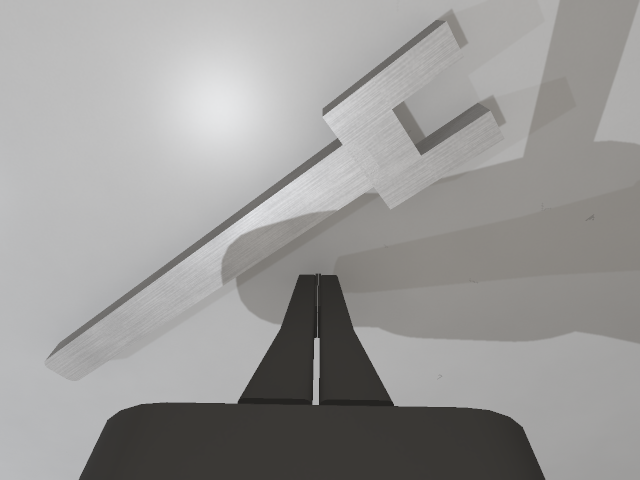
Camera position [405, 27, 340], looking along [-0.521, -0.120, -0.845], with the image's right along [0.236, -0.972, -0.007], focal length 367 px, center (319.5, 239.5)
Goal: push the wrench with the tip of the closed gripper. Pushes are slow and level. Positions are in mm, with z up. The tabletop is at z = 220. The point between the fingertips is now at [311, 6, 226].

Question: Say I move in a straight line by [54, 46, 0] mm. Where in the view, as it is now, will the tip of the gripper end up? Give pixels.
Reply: [215, 131]

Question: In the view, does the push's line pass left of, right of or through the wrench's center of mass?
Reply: Right of it

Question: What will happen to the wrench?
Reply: It slides, and turns counterclockwise by about 25° (seen from above).
